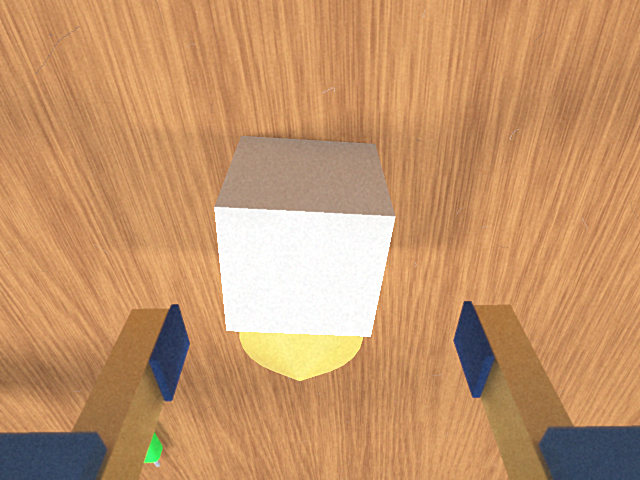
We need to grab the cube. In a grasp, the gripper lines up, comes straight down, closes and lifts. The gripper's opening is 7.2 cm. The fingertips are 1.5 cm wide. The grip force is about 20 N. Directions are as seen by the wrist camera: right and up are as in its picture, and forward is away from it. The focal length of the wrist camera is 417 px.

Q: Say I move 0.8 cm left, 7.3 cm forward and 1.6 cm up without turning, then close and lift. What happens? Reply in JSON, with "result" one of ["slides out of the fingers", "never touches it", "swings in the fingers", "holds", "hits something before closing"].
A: {"result": "holds"}
